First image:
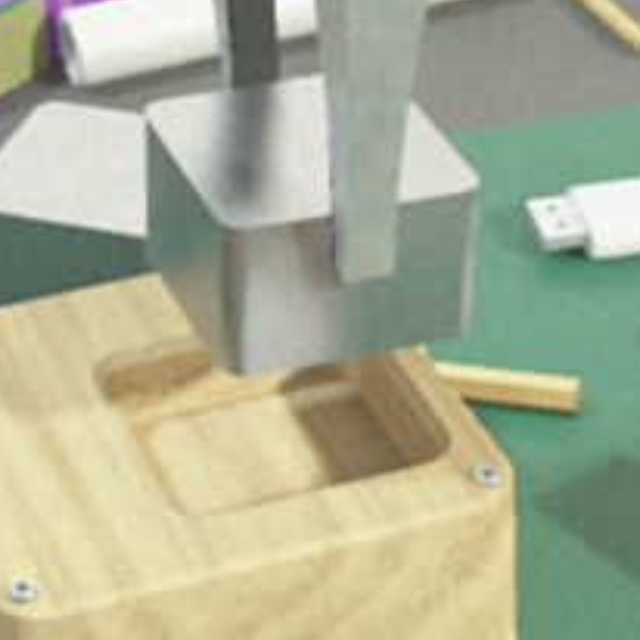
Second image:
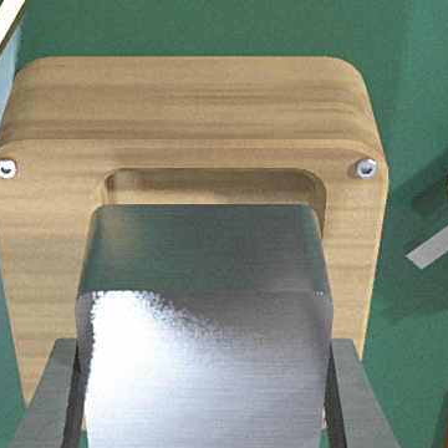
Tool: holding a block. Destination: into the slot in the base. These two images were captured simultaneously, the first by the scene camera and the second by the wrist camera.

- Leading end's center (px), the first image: x=304, y=288
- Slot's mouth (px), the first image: x=266, y=405
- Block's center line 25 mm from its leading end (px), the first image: x=307, y=153
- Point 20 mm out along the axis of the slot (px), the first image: x=261, y=303
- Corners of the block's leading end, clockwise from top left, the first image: x=139, y=244, x=376, y=204, x=480, y=334, x=225, y=381
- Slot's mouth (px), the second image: x=208, y=262
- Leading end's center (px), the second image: x=204, y=295
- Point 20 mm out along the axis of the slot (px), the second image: x=208, y=324
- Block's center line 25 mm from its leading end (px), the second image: x=204, y=381
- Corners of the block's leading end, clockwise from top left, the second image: x=88, y=203, x=319, y=203, x=304, y=375, x=103, y=375
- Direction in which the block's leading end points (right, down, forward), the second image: [0.00, -0.61, 0.79]
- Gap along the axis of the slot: 20 mm
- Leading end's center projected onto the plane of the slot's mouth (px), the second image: x=204, y=234
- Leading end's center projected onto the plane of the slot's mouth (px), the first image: x=309, y=391

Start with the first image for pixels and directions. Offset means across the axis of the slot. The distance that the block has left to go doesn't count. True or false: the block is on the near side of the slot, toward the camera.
False

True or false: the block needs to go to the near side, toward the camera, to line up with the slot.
True

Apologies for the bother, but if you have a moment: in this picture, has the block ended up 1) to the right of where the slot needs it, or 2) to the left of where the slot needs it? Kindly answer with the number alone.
1

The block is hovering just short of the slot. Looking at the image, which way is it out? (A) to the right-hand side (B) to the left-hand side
A

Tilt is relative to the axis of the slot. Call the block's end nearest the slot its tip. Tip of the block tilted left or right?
Left

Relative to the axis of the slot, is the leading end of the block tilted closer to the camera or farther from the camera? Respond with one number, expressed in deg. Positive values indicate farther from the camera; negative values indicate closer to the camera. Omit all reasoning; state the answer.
-1

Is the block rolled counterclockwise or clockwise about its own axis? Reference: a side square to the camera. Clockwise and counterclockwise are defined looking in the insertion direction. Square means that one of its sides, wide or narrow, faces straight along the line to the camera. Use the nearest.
Counterclockwise

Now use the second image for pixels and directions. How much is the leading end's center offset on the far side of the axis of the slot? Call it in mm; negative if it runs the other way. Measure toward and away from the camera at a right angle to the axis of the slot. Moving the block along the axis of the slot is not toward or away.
-8

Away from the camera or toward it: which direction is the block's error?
Toward the camera.
